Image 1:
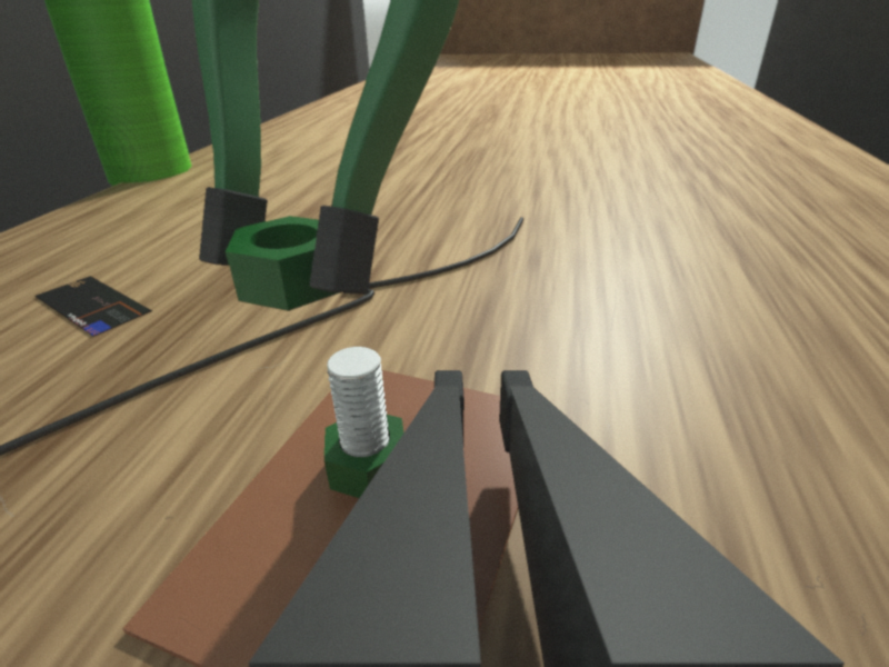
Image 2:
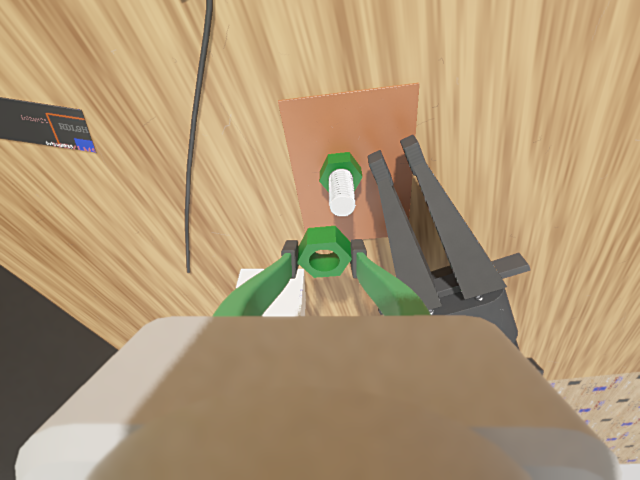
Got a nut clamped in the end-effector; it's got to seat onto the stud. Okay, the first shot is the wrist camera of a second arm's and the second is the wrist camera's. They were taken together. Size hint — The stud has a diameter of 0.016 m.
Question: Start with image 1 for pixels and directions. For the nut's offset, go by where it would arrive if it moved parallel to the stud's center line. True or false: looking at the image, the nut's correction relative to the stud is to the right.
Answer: True
